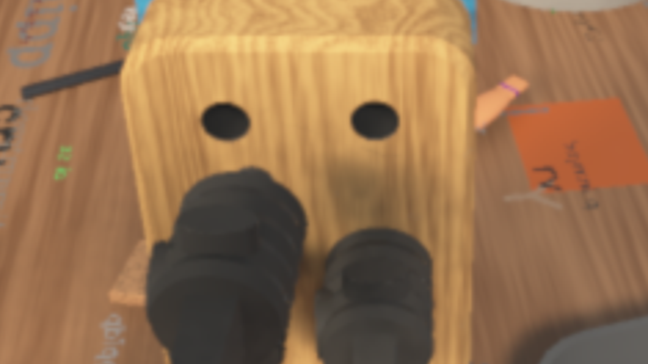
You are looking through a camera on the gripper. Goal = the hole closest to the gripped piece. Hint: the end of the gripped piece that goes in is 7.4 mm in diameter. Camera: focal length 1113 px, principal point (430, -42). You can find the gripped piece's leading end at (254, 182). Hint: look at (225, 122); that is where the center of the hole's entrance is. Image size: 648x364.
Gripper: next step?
Swing the gripped piece's back end 3° to the right, pivoting on its tip. Move the gripped piece 6.8 mm to the left and 1.2 mm nearer to the camera. Then guide it straight in.
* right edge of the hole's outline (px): (249, 126)
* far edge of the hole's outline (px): (221, 140)
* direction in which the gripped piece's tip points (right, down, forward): [0.04, -0.49, 0.87]
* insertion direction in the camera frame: [-0.01, -0.49, 0.87]
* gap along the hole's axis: 12.6 mm
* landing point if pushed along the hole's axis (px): (263, 134)
